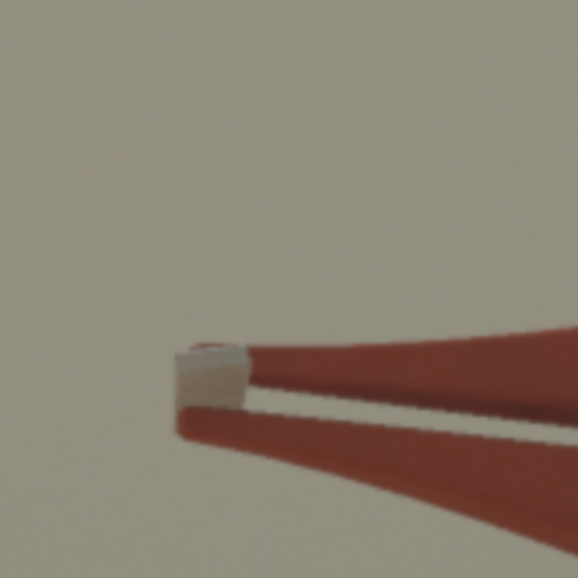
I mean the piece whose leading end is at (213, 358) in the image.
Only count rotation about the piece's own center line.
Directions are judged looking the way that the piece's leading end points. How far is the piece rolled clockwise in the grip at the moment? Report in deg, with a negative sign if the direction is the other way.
11
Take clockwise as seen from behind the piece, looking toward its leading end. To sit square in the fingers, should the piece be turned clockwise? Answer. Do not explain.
no
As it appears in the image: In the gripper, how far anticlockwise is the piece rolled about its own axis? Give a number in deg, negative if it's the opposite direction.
11
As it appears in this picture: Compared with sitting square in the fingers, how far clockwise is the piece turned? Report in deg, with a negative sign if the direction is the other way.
-11
